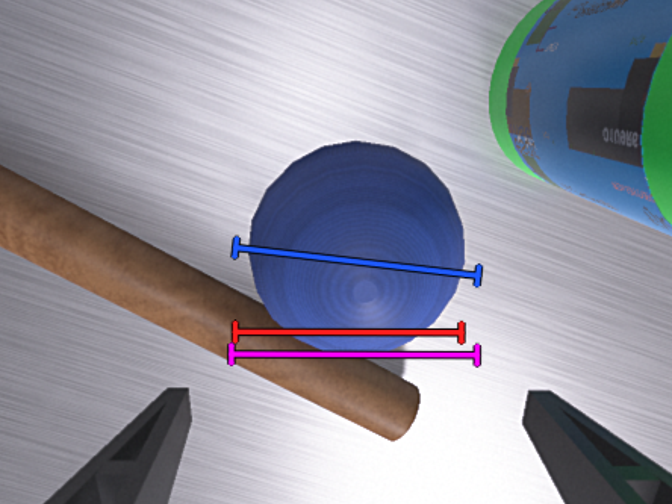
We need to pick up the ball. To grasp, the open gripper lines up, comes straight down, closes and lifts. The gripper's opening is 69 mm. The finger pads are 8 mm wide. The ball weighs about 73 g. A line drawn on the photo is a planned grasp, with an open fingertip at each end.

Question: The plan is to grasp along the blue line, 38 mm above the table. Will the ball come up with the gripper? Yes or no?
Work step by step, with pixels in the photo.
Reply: Open fingertips: [235, 247] and [478, 275]
Way in: clear.
The fingers overlap it by 24 mm from their tips.
Width at the pads: 59 mm
Once gripped, the pads press on it about 10° from head-on.
Weight: about 73 g
Center of mass: [353, 249], 1 mm horizontally from the middle of where it's gripped
The pads can hold that.
Answer: Yes
